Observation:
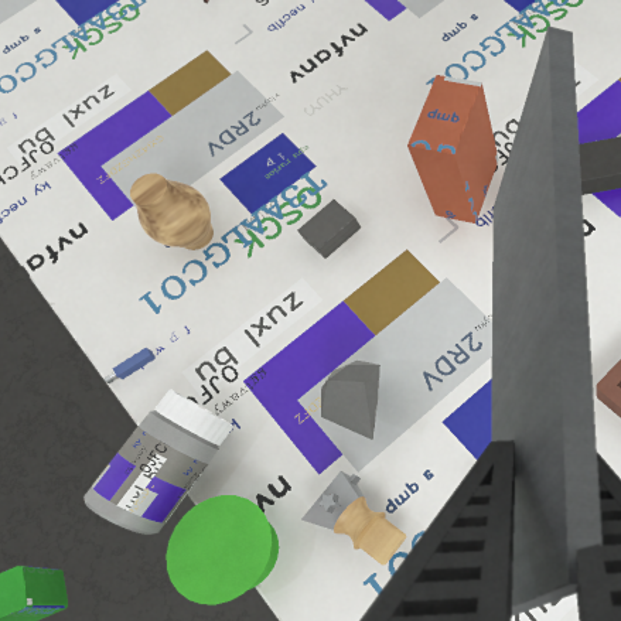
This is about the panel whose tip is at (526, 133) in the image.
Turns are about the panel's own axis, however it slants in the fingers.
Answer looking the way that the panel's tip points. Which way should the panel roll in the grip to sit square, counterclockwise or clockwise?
Counterclockwise
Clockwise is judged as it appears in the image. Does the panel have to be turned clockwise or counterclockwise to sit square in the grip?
Counterclockwise
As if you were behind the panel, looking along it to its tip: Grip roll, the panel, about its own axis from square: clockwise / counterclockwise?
Clockwise
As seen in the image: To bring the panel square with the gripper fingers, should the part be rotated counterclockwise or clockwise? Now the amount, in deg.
Counterclockwise, 16°
